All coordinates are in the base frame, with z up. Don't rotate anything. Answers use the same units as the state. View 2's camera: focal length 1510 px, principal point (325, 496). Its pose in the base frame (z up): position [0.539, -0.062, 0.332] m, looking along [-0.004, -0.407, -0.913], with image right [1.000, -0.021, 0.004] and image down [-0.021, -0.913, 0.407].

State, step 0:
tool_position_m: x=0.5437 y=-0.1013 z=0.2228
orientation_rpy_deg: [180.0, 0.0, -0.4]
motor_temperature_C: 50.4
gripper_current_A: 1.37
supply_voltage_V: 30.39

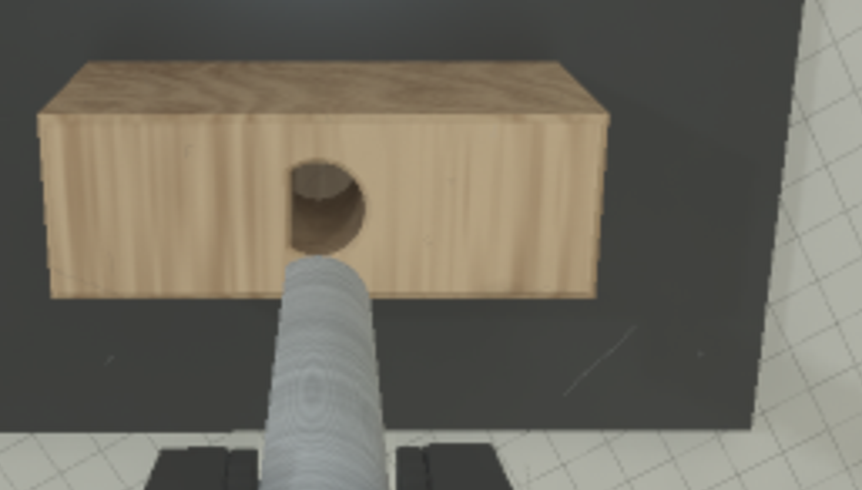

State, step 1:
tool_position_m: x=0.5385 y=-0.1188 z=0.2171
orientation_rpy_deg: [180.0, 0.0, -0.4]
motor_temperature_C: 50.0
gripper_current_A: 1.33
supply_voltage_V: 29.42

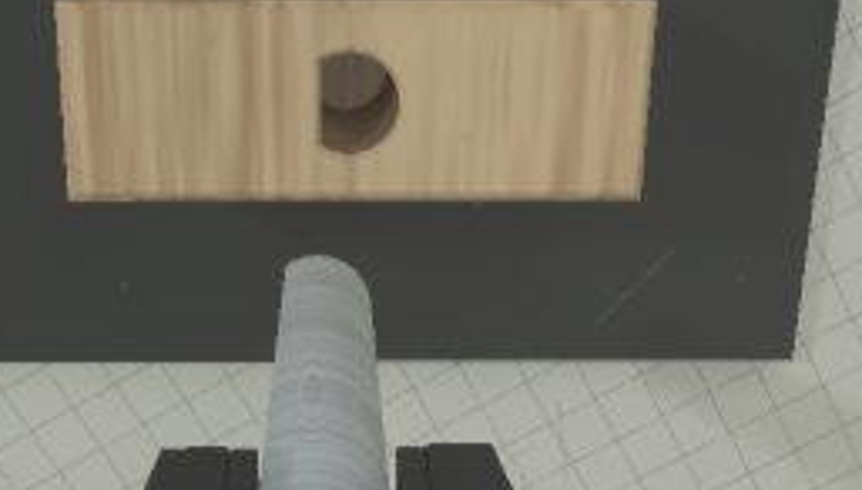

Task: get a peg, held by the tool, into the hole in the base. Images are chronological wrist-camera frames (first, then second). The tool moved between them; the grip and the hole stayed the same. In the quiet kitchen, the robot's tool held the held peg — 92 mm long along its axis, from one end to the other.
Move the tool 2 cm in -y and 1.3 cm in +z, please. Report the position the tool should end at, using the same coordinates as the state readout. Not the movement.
x=0.5385 y=-0.1388 z=0.2301
